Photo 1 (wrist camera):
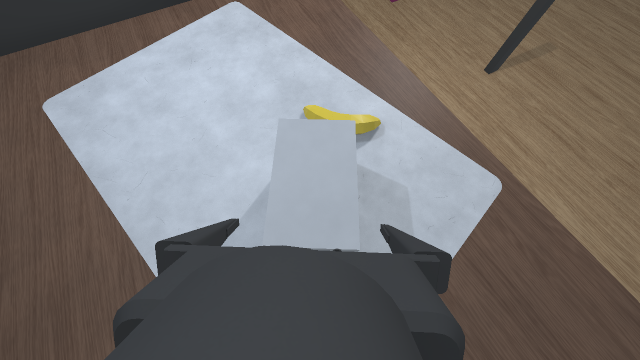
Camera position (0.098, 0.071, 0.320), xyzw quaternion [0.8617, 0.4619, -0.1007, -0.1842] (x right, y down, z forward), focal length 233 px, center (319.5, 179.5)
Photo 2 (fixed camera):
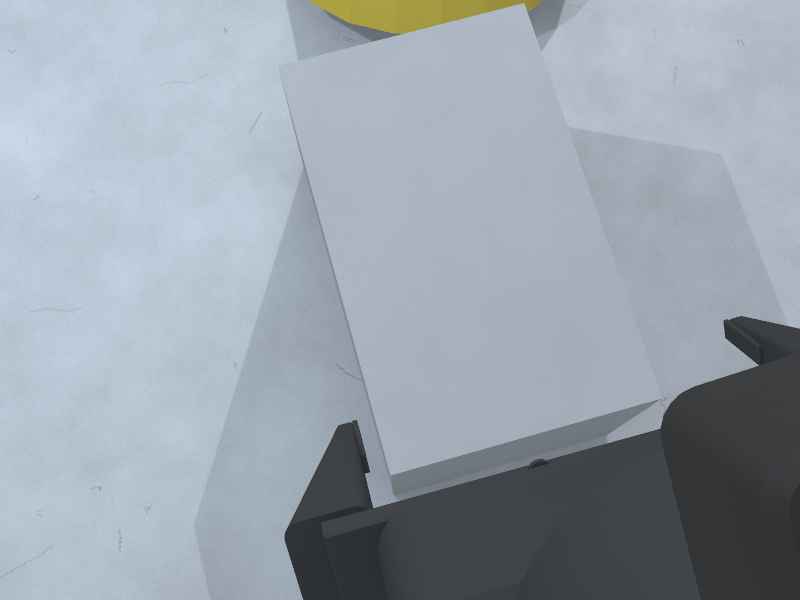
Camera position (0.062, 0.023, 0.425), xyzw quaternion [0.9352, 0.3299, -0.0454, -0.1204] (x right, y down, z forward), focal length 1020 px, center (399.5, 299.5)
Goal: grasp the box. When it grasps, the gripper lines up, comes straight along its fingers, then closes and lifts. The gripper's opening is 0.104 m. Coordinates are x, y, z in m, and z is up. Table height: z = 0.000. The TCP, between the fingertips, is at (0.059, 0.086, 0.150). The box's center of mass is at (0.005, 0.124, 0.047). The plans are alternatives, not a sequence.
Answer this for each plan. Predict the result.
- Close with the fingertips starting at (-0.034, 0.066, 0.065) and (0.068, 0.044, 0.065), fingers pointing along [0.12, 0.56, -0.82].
It slips out as the fingers close.
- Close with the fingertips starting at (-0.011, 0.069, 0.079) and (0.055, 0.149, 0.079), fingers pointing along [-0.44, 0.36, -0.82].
It's held firmly, and lifts cleanly.
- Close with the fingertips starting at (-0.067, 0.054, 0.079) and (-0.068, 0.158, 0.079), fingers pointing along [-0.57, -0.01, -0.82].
A finger hits the box on the way in.
